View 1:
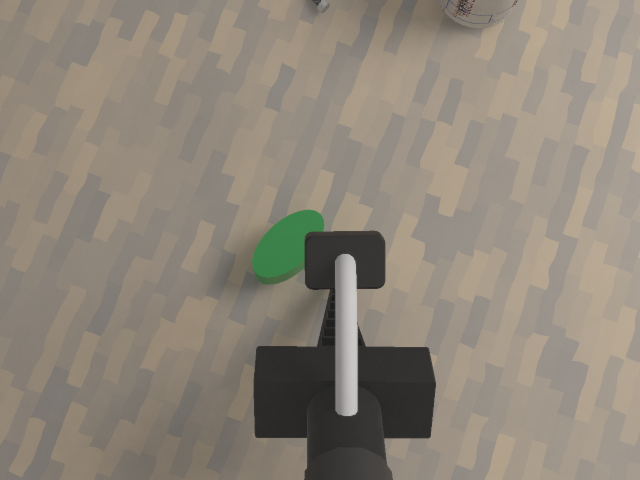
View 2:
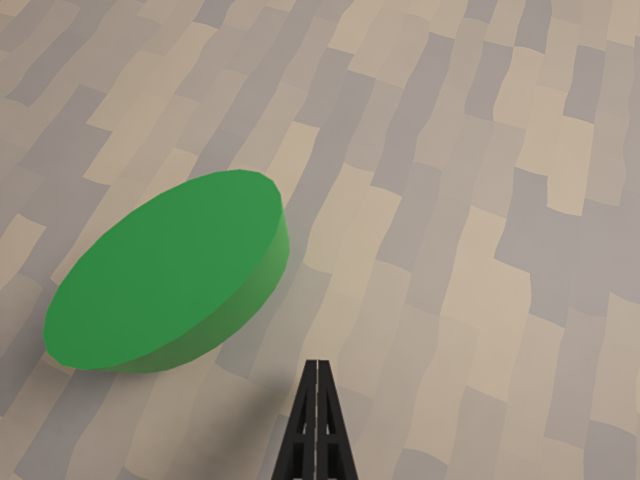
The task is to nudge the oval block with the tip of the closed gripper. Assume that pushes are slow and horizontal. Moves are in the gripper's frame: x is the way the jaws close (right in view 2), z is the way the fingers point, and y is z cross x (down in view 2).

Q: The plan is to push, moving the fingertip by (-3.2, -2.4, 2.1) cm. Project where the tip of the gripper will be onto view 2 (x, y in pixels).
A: (221, 265)

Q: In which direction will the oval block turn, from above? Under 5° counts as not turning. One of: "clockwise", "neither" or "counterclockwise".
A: counterclockwise

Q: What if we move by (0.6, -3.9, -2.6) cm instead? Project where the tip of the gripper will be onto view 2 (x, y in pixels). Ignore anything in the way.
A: (352, 301)
